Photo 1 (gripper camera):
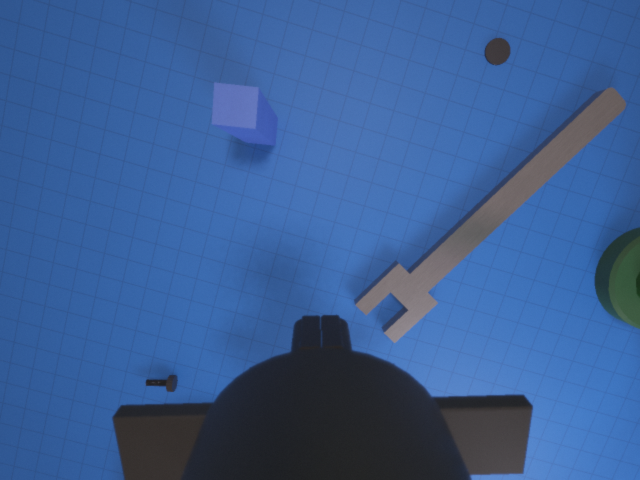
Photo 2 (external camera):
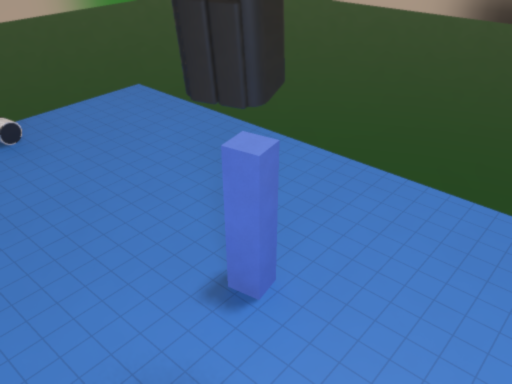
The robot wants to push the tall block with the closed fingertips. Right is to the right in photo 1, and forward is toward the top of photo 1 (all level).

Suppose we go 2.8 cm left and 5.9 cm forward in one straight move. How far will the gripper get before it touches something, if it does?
All the way
